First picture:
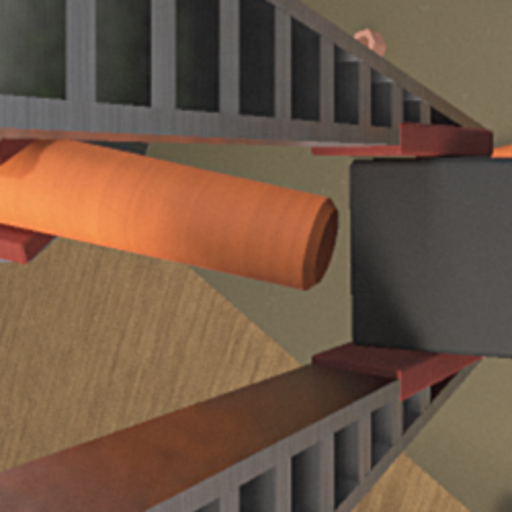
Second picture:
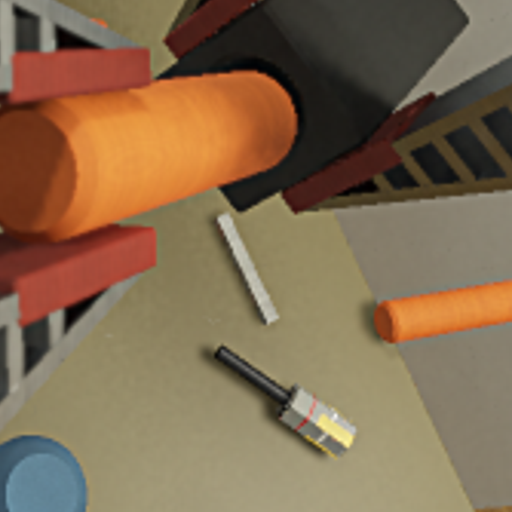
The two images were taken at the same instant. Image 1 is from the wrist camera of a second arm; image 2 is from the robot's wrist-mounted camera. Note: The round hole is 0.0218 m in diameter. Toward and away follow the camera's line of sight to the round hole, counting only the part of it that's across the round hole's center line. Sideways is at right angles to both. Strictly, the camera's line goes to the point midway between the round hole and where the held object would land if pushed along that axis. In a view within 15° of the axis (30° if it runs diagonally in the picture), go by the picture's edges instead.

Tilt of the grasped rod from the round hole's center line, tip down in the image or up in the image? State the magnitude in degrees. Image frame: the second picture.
11° down
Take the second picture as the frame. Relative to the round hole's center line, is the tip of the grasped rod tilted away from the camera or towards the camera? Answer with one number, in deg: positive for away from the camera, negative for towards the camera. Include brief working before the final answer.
Tip at [251, 121]
50 mm back along its center line: [137, 146]
If it were straight, that would be at [116, 243]
The difference has a component of 65.4 px towards the camera
At about 4.28 px/mm, that's 65.4 / 4.28 = 15.3 mm
Its rear end leans asin(15.3 / 50) = 18° that way, so its tip points away from the camera
Answer: +18
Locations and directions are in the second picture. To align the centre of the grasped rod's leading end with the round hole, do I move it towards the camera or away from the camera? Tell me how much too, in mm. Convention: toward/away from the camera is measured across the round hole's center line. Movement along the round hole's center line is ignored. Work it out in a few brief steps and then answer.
The second picture: tip at [251, 121], round hole at [252, 105]
The first picture: tip at [327, 245], round hole at [388, 237]
Let g be the gap along the axis, d the offset away from the second picture's camera, and s the offset downward in the second picture
s ≈ 2.2 mm
In the second picture it looks 2.3 mm out along the axis: 0.6 g + 0.8 d - 0.01 s = 2.3
In the first picture it looks 13.0 mm out along the axis: 0.9 g - 0.43 d = 13.0
Solving: g = 11.7 mm, d = -5.8 mm
Answer: 5.8 mm away
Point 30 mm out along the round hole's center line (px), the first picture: [270, 233]
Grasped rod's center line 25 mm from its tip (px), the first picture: [214, 220]
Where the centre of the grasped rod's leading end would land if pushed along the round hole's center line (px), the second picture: [275, 98]
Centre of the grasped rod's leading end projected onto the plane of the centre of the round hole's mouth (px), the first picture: [376, 247]
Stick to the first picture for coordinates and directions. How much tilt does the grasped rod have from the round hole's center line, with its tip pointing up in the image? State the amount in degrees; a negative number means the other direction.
-11
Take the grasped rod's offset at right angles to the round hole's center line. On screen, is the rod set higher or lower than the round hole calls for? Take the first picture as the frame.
lower
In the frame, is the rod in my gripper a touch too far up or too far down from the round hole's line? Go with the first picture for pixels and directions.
down
